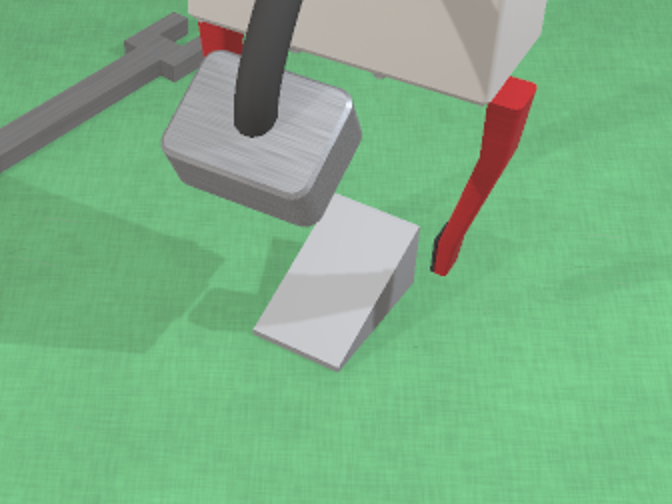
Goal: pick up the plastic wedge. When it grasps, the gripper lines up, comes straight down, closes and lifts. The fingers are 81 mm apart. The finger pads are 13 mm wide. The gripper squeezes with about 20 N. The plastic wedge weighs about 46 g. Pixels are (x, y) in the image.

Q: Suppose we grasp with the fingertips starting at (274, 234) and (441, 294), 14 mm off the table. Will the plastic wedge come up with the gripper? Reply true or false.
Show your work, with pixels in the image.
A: Way in: clear.
The fingers overlap it by 14 mm from their tips.
Width at the pads: 42 mm
Once gripped, the pads press on it head-on.
Weight: about 46 g
Center of mass: (346, 277), 7 mm horizontally from the middle of where it's gripped
The pads can hold that.
Answer: true
